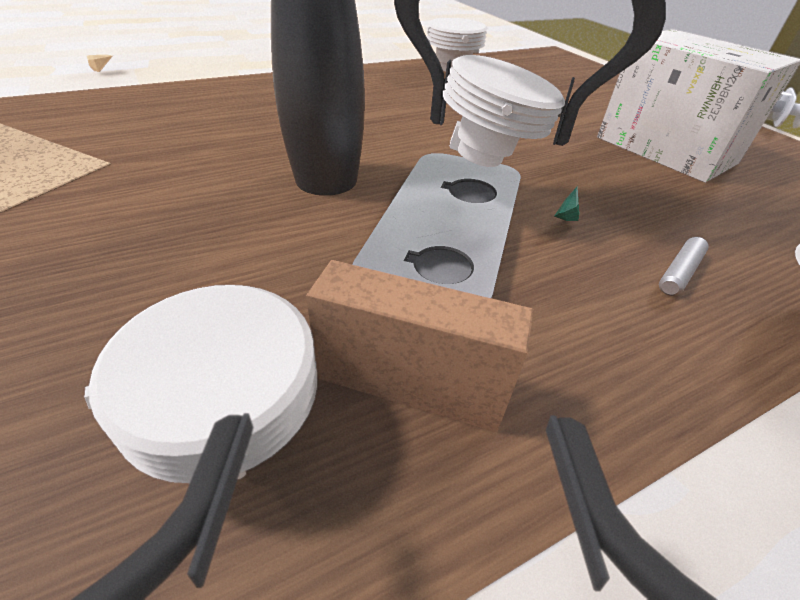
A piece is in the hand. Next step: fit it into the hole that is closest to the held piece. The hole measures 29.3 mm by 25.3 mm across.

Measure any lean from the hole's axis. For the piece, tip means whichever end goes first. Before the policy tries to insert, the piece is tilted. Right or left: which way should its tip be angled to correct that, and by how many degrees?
Right, 11.7 degrees
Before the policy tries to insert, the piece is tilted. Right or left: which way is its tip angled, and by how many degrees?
Left, 11.7 degrees
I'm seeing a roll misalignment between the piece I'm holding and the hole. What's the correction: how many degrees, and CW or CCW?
8.4° CW
